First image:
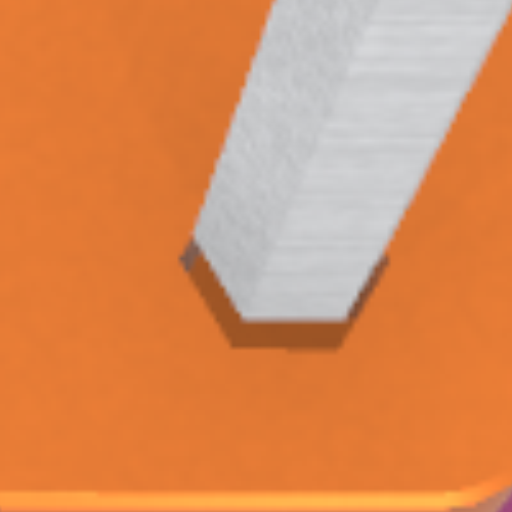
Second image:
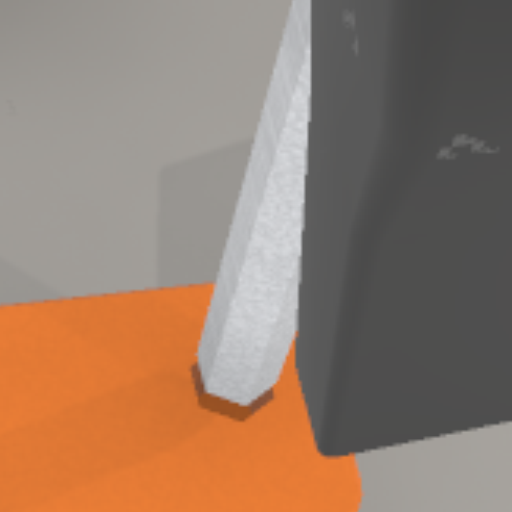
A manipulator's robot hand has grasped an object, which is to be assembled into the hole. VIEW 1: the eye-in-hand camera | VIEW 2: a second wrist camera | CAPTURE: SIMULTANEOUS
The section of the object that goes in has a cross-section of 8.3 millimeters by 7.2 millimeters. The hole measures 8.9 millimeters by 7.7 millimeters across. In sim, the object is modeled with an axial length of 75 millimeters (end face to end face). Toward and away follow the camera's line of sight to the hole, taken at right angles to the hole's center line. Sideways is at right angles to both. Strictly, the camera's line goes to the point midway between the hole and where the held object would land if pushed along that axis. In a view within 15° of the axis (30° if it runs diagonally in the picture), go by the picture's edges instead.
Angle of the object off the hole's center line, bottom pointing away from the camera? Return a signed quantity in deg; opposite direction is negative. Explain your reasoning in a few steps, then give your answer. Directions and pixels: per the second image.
Bottom at [235, 371]
30 mm back along its center line: [293, 193]
If it were straight, that would be at [293, 194]
The difference has a component of 1.2 px farther from the camera
At about 10.32 px/mm, that's 1.2 / 10.32 = 0.1 mm
Its upper end leans asin(0.1 / 30) = 0° that way
Answer: 0
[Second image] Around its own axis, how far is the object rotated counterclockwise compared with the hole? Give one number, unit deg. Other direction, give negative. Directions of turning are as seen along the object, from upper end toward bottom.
0
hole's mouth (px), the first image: [284, 260]
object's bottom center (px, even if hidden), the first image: [290, 239]
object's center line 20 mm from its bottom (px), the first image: [364, 71]
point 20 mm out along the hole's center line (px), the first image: [354, 96]
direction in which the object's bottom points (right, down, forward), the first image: [-0.02, 0.13, 0.99]
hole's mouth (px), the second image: [232, 382]
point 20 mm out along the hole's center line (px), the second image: [267, 276]
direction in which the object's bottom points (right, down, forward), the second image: [-0.18, 0.33, 0.93]
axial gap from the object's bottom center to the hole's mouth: 2.6 mm
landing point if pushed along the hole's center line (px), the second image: [231, 383]
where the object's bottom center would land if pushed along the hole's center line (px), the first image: [282, 258]
